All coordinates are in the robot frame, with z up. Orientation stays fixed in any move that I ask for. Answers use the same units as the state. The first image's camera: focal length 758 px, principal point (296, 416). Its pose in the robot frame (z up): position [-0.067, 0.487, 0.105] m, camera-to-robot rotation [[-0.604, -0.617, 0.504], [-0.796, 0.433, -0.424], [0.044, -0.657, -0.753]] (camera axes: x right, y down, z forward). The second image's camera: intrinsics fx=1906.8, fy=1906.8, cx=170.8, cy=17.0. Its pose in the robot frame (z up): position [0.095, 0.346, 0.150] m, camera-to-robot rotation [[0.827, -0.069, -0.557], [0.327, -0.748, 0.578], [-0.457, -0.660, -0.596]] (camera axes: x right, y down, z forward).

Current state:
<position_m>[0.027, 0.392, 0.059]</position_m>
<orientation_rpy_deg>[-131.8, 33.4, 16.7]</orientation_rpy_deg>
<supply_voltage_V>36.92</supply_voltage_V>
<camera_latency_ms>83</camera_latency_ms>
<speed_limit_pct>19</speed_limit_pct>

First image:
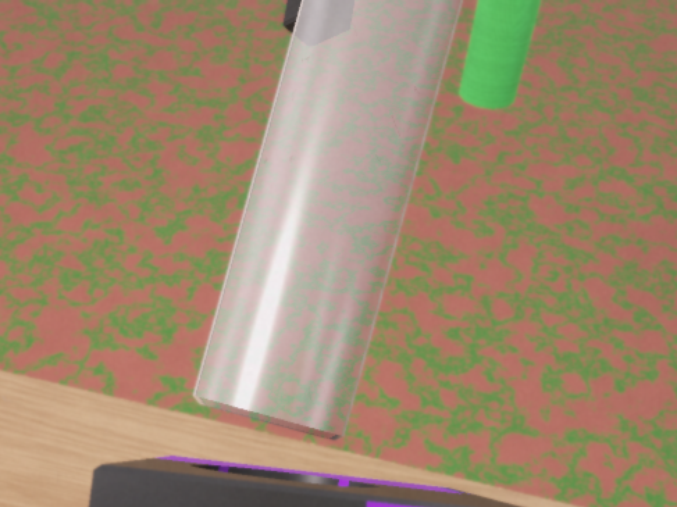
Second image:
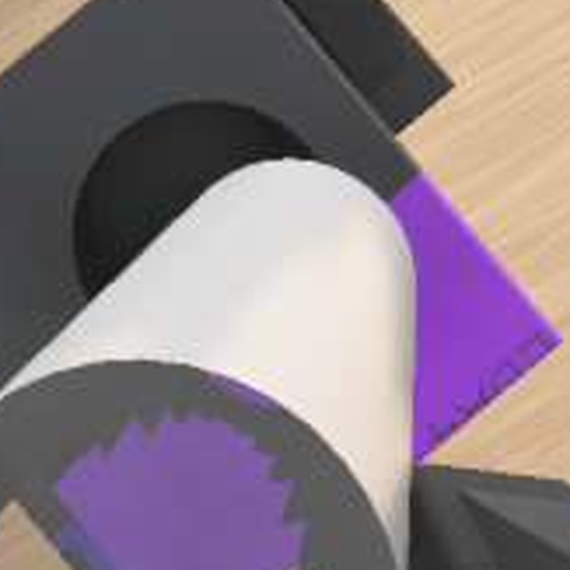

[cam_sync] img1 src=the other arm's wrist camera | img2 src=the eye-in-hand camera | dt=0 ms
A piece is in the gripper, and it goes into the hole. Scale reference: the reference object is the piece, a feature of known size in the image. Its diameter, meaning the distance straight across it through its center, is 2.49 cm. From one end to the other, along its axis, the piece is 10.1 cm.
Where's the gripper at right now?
[0.027, 0.392, 0.059]
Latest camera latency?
83 ms
